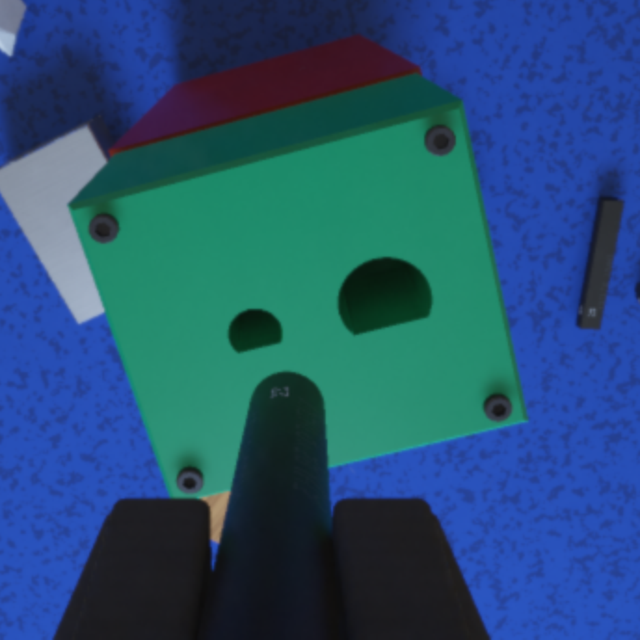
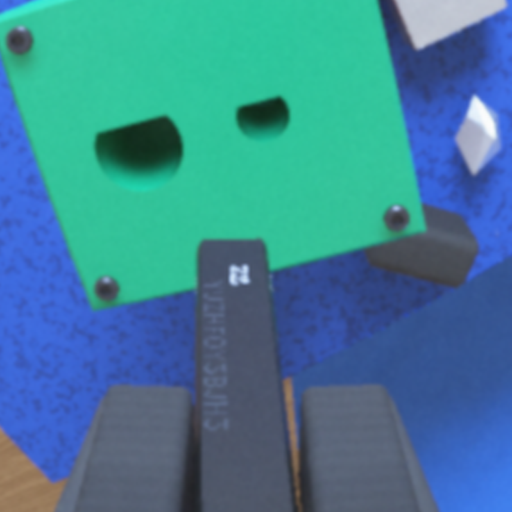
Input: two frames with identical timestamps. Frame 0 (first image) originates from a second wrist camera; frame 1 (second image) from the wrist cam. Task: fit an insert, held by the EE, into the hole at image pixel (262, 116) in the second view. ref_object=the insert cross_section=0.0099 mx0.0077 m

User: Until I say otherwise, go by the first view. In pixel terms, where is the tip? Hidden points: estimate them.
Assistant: [287, 408]
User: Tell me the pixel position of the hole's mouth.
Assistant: [255, 333]
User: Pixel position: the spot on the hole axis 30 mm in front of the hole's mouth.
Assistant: [251, 423]
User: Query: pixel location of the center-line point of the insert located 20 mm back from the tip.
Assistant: [281, 475]
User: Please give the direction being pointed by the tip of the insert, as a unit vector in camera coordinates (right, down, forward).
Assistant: [0.05, -0.07, 1.00]
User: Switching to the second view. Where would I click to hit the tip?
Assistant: [232, 255]
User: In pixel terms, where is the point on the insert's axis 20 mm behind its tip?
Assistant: [237, 358]
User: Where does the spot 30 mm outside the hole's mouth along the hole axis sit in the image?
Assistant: [267, 169]
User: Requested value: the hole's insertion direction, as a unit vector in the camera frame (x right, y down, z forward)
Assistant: [0.00, -0.26, 0.97]
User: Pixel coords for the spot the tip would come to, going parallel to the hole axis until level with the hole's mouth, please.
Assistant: [236, 160]
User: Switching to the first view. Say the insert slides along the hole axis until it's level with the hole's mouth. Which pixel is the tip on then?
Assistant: [282, 289]
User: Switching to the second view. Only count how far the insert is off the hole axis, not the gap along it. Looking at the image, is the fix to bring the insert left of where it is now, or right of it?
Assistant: The fix is to bring it right.
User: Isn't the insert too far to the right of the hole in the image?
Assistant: No
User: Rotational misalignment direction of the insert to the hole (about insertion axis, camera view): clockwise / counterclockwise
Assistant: clockwise
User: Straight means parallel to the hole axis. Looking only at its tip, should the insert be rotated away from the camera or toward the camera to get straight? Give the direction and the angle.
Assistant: Away from the camera, 11°
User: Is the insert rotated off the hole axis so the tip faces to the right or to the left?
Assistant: Left
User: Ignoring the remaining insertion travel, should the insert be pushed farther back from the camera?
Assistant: No.
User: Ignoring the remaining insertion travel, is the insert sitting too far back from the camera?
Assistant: Yes.
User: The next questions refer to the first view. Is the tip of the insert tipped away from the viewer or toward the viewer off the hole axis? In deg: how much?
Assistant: 11° away
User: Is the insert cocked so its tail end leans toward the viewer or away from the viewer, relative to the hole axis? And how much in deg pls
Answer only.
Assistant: 11° toward
